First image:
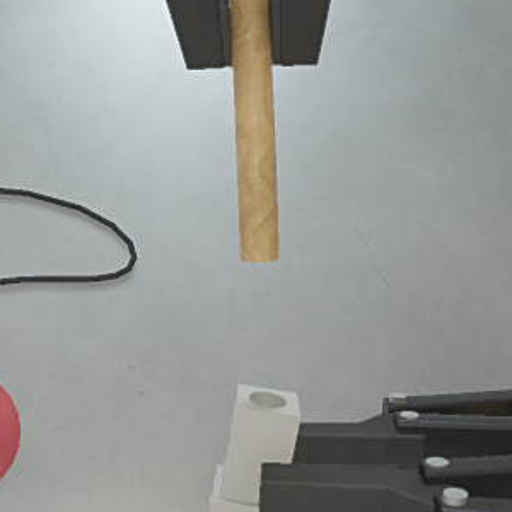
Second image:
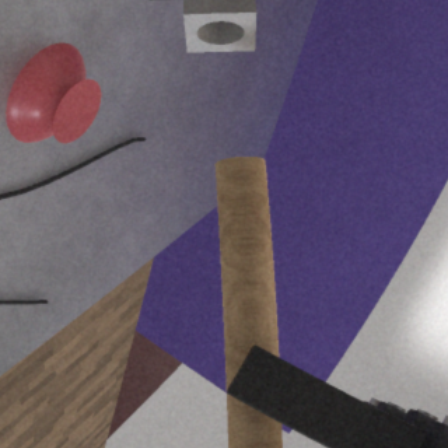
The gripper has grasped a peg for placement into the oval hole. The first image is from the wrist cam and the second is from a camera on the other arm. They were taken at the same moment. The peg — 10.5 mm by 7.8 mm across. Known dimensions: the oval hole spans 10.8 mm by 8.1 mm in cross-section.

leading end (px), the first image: (259, 258)
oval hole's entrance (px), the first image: (268, 399)
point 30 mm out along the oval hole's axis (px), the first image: (292, 259)
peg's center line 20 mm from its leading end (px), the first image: (256, 156)
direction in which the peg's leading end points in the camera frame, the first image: [0.05, 0.98, 0.17]
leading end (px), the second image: (240, 162)
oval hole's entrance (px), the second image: (220, 33)
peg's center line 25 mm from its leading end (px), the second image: (248, 282)
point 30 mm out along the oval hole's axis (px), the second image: (224, 147)
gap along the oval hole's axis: 30 mm
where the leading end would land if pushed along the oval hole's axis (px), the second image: (235, 51)
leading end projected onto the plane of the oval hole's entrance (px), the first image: (235, 399)
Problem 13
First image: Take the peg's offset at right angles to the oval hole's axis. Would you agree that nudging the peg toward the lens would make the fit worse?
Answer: Yes
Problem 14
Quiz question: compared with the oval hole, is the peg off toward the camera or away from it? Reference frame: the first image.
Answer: Toward it
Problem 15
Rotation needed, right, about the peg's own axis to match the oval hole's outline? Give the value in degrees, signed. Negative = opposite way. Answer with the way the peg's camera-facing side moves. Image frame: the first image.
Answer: 0
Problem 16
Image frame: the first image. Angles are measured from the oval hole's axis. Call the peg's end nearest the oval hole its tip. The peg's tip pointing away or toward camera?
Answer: away
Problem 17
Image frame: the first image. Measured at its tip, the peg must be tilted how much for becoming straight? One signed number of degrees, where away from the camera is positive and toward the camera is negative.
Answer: -3°
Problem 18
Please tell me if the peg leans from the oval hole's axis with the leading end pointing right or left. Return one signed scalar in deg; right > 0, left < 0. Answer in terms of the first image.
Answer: 10
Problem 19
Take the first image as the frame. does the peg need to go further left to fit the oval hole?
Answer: no
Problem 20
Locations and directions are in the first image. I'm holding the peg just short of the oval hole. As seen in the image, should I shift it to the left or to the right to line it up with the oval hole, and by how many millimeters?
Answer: To the right, 7 mm
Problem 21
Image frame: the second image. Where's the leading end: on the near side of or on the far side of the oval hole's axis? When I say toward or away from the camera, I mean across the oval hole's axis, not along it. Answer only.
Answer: far side
